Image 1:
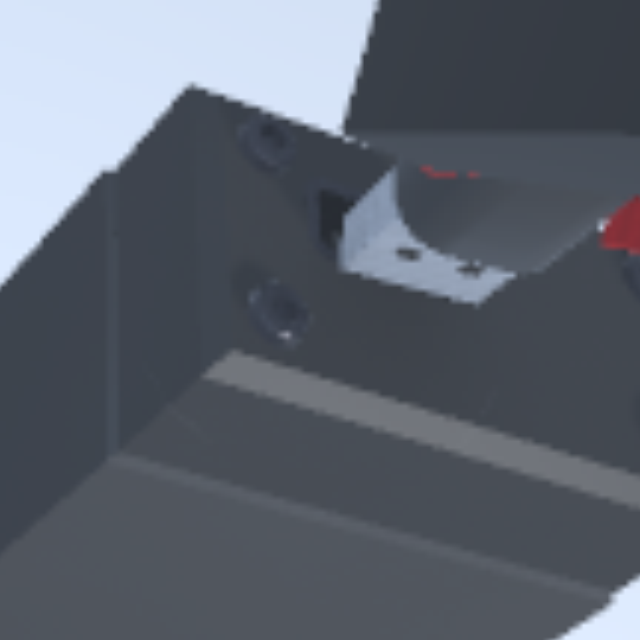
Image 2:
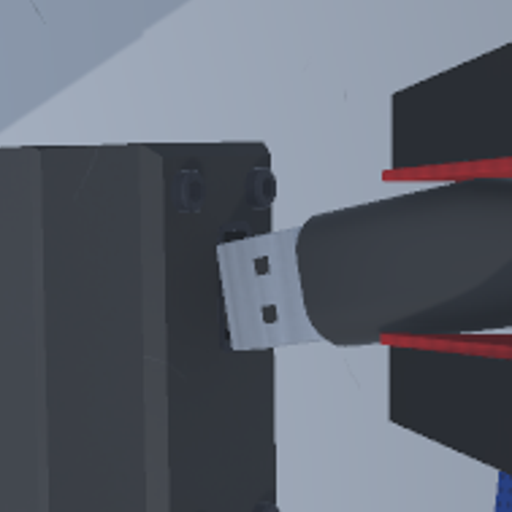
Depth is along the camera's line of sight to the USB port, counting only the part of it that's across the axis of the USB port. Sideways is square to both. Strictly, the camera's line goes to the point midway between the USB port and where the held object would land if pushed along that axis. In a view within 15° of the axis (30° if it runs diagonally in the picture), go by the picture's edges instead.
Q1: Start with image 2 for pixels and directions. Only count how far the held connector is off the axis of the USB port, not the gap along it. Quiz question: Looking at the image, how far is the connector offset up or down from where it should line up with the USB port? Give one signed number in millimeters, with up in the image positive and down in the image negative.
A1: -1.2 mm
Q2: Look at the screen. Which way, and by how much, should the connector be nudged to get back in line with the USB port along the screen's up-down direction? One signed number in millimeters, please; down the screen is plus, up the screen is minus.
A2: -1.2 mm
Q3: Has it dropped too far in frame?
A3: Yes
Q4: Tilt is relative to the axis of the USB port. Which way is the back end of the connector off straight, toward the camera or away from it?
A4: Toward the camera, by 15°.
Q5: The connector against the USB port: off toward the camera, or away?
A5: toward the camera
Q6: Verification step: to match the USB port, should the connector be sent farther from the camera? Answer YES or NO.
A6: YES
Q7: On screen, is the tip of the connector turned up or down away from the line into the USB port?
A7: down
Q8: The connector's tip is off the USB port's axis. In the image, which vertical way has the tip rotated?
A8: Down
